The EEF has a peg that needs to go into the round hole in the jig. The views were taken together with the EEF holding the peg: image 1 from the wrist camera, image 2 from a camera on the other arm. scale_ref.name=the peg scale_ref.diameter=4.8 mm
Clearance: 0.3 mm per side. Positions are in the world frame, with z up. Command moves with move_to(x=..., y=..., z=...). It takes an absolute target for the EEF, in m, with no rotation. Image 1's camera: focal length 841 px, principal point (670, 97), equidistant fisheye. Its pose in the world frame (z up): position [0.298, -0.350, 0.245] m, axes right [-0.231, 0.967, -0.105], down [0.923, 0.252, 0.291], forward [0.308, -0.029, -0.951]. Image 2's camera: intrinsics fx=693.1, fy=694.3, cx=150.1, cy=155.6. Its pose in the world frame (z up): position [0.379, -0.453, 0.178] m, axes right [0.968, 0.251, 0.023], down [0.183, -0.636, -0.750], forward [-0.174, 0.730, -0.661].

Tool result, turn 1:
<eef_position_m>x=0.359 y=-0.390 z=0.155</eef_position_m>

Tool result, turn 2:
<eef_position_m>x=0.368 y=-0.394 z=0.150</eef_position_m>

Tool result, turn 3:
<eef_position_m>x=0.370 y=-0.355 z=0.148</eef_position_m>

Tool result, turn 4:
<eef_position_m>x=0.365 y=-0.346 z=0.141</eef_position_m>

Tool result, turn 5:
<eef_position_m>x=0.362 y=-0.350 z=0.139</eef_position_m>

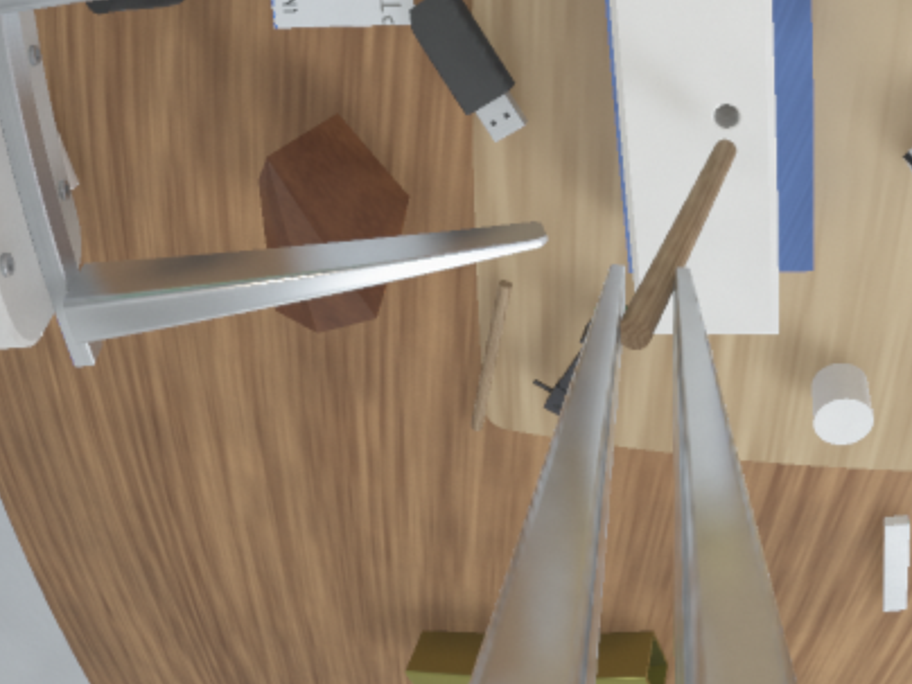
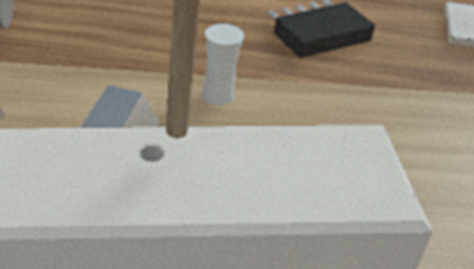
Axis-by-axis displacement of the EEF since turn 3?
x=-0.008 y=0.005 z=-0.009

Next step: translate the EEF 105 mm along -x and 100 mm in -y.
move_to(x=0.257, y=-0.450, z=0.139)
